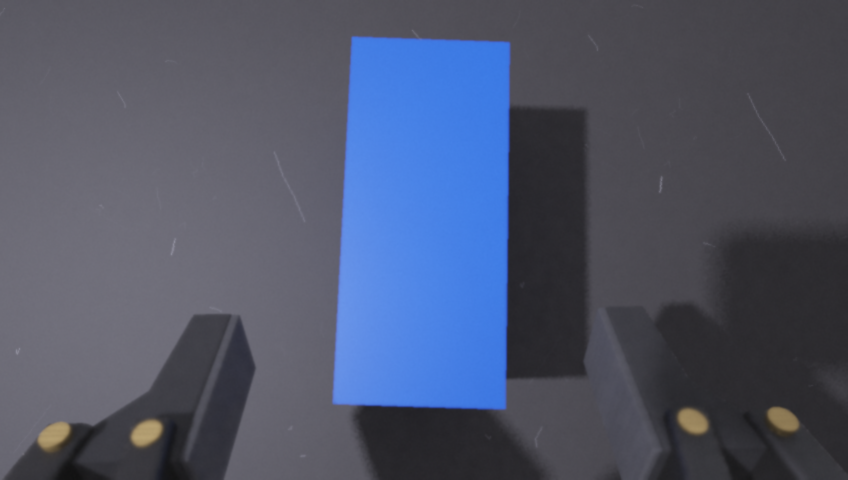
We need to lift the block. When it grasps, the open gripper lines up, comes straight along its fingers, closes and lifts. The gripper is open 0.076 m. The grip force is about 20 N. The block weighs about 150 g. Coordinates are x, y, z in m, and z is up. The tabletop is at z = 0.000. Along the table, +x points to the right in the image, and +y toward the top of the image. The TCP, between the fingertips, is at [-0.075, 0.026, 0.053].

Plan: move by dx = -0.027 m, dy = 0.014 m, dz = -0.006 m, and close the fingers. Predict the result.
A finger hits the block on the way in.
